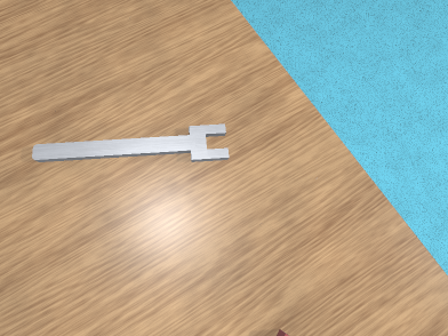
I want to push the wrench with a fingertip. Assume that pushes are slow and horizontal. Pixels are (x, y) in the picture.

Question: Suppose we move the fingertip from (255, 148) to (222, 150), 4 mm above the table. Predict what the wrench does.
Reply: It slides along with almost no turn.
